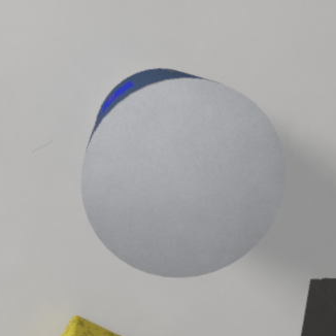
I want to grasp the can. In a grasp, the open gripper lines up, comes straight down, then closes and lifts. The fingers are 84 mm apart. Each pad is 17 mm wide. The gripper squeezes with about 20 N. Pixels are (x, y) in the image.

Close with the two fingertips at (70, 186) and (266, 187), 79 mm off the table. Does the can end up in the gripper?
Yes.
